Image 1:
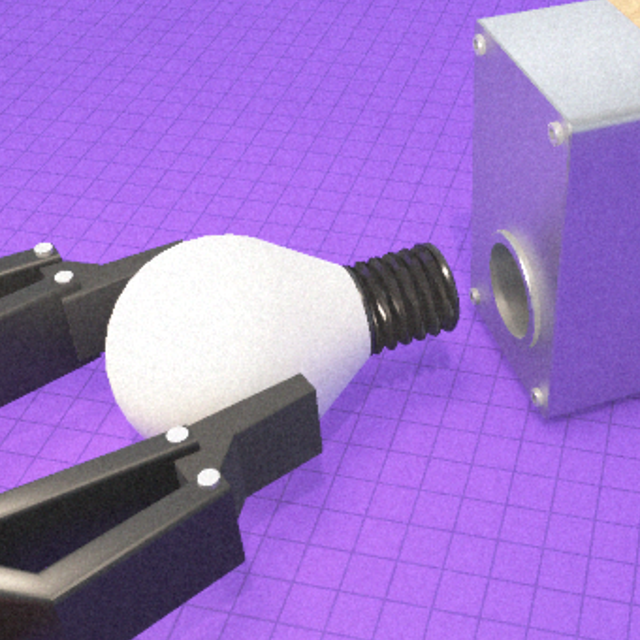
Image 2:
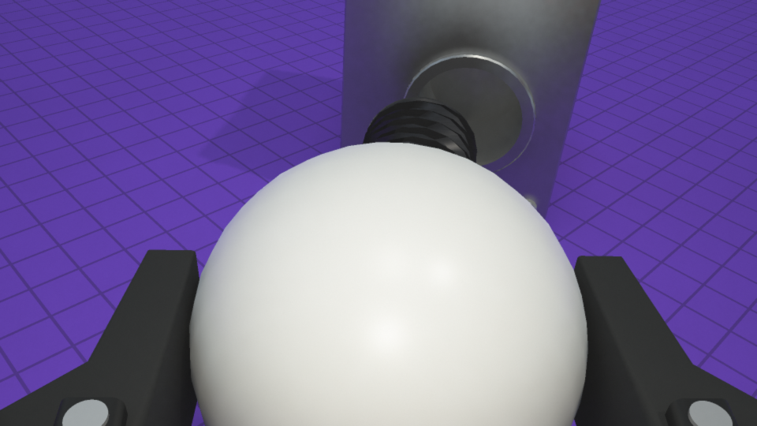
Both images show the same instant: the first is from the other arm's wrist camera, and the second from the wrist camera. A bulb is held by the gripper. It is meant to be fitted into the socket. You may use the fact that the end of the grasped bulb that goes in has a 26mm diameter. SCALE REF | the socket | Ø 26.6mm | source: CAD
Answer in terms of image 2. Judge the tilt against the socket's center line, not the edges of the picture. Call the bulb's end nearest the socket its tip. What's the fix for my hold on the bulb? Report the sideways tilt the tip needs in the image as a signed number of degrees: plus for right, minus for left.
5°
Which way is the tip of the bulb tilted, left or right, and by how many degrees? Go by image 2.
Left, 5 degrees
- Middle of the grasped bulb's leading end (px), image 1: [440, 285]
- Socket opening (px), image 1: [508, 290]
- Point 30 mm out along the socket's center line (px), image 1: [403, 316]
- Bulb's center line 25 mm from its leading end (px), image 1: [355, 311]
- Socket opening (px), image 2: [466, 119]
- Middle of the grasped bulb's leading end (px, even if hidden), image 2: [419, 146]
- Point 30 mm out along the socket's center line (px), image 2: [450, 183]
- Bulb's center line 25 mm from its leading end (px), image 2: [409, 207]
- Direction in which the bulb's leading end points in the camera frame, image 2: [0.13, -0.56, 0.82]
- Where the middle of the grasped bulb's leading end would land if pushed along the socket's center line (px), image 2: [430, 115]
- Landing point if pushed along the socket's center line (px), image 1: [495, 272]
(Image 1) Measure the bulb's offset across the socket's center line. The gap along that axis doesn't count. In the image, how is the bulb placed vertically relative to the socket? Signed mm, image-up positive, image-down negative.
+6 mm
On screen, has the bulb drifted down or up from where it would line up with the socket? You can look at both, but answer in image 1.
Up
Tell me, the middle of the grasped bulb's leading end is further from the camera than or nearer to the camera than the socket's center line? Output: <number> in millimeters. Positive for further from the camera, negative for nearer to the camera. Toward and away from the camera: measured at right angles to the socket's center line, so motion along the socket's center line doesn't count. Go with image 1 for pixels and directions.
7
